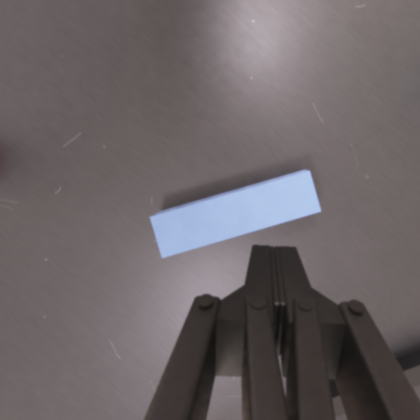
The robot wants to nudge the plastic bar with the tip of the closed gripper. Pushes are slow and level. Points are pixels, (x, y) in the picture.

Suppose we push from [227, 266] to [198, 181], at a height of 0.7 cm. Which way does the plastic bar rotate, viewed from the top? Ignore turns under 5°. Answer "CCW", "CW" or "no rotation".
CW
